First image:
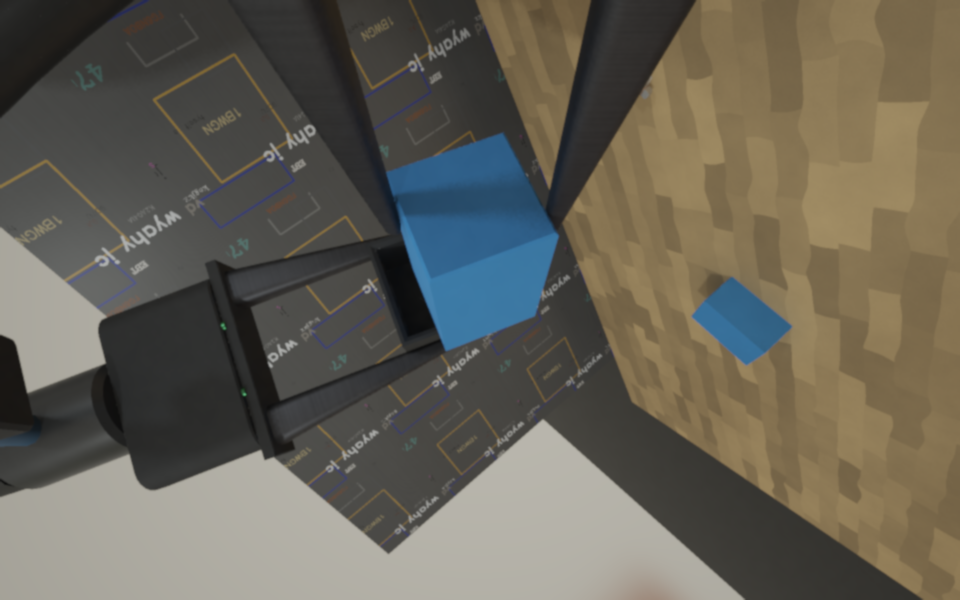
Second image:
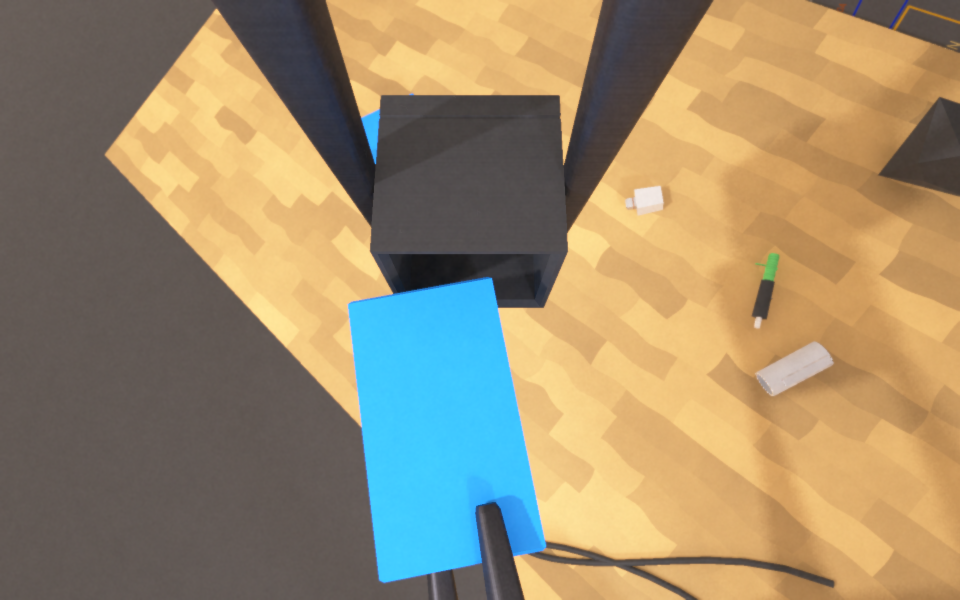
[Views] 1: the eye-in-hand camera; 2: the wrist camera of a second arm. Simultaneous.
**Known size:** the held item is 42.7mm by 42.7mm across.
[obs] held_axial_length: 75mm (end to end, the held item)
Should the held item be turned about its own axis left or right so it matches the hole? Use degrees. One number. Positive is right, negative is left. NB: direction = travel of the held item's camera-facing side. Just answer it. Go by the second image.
+1

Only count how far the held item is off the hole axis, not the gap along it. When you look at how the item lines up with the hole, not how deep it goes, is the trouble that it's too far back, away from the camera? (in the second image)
Yes

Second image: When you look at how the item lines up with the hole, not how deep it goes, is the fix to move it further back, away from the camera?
No

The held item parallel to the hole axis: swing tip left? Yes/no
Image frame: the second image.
No

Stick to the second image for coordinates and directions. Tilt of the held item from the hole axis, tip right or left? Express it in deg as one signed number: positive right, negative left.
-11

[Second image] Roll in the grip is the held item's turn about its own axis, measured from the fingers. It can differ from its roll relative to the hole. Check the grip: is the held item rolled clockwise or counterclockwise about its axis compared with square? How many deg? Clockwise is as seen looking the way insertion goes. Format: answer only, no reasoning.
Counterclockwise, 22°

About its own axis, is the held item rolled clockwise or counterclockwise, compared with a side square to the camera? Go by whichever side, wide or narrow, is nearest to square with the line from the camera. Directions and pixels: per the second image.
Counterclockwise

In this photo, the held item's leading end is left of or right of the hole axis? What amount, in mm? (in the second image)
Left, 14 mm
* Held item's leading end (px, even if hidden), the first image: (472, 293)
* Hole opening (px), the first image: (436, 275)
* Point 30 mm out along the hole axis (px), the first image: (434, 257)
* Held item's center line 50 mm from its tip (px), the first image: (470, 240)
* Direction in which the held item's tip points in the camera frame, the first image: [0.00, 0.35, 0.94]
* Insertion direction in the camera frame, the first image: [-0.06, 0.19, 0.98]
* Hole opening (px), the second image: (470, 284)
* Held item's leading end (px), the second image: (428, 308)
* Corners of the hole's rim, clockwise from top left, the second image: (386, 256), (552, 256), (534, 305), (409, 305)
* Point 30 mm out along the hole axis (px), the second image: (470, 380)
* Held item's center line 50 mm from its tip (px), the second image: (453, 461)
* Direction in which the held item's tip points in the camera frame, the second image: [-0.18, -0.95, 0.27]
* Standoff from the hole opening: 4 mm
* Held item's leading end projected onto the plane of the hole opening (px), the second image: (428, 296)
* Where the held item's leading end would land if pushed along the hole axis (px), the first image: (472, 294)
